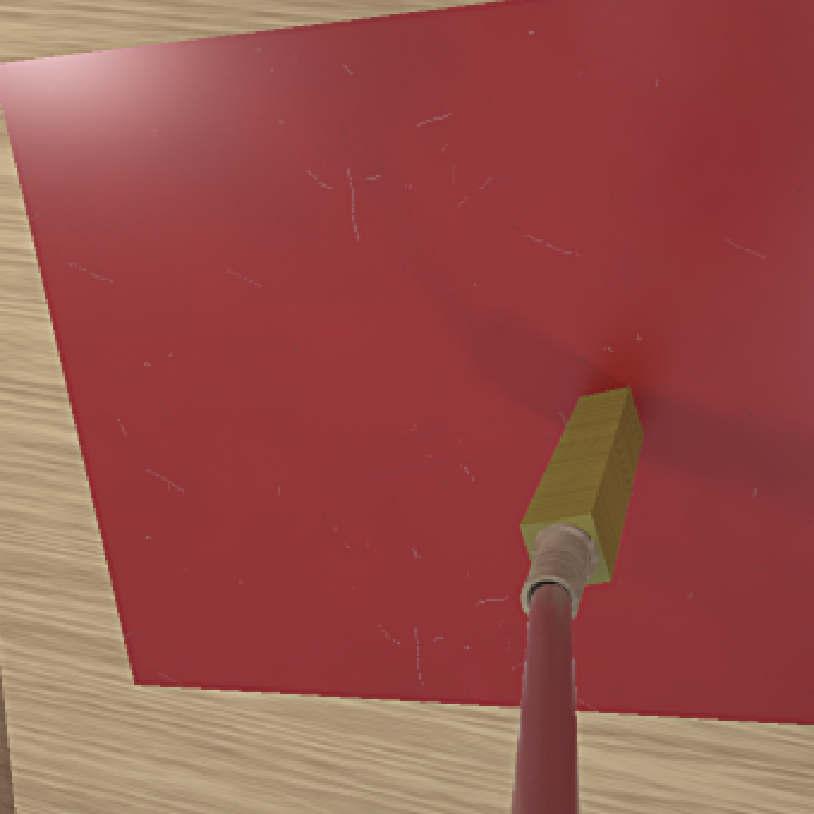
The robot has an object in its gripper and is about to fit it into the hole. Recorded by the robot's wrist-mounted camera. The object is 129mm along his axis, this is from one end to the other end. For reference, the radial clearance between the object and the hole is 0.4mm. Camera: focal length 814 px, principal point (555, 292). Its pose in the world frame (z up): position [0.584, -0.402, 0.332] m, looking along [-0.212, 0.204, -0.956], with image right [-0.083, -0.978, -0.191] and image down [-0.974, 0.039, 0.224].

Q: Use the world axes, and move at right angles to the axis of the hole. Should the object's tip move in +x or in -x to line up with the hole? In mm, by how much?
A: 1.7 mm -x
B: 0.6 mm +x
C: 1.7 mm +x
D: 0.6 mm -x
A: A
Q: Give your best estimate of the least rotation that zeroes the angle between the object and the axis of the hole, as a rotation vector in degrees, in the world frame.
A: [-12, -13, 0]
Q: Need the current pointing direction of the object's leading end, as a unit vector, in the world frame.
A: [-0.22, 0.20, -0.95]
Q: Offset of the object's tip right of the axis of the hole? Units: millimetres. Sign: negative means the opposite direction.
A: 0.7
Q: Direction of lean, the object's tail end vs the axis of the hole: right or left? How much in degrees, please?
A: right, 6.2 degrees
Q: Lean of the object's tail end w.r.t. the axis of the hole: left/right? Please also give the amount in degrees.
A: right, 6.2 degrees
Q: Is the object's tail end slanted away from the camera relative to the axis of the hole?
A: no
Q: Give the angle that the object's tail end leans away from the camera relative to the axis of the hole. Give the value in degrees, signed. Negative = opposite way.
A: -16.2
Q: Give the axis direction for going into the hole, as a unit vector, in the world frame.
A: [0.00, 0.00, -1.00]
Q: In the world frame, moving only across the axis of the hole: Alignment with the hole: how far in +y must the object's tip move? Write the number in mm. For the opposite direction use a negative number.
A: 1.4
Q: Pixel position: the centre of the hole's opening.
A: (549, 601)
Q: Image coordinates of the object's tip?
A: (550, 604)
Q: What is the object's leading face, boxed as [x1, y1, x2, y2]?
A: [530, 583, 571, 625]
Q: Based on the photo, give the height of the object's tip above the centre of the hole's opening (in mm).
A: 3.9 mm
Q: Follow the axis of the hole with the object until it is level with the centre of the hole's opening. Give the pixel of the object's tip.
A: (553, 595)
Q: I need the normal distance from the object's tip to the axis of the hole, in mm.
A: 2.2 mm
